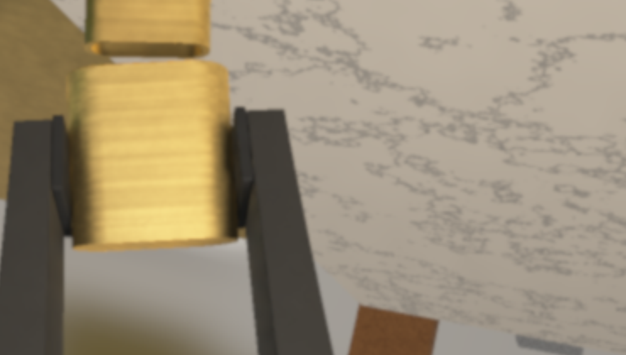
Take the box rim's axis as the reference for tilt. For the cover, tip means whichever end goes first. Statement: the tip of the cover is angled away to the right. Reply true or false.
false
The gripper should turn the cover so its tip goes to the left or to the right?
So the tip goes to the right.
